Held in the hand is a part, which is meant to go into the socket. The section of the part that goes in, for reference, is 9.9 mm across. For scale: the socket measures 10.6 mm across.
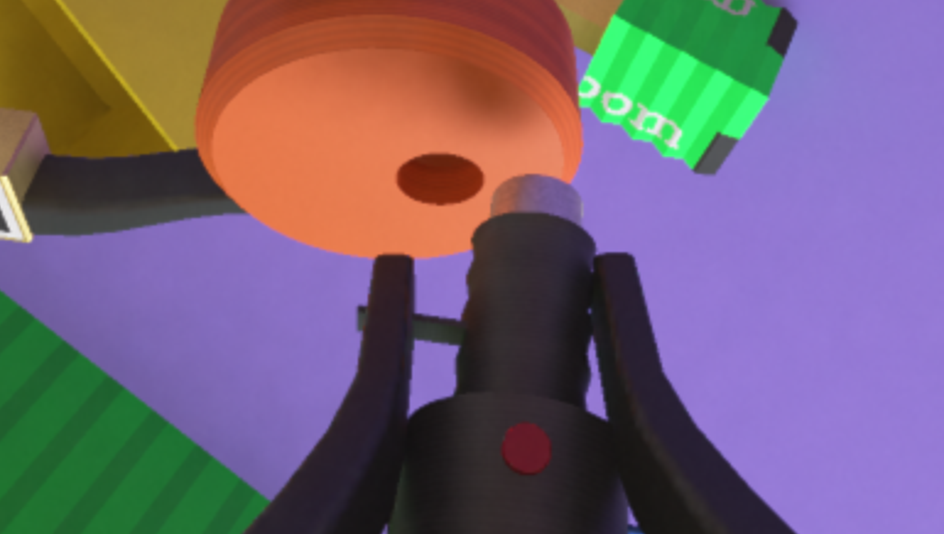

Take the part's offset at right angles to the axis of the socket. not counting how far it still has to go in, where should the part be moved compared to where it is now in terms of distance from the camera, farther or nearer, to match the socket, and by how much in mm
farther, 7.7 mm
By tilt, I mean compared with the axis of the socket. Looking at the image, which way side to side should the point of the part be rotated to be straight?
Left
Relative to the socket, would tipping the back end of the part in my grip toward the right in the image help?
Yes
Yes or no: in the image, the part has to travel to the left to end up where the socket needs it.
Yes
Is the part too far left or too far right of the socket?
right
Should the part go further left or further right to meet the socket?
left
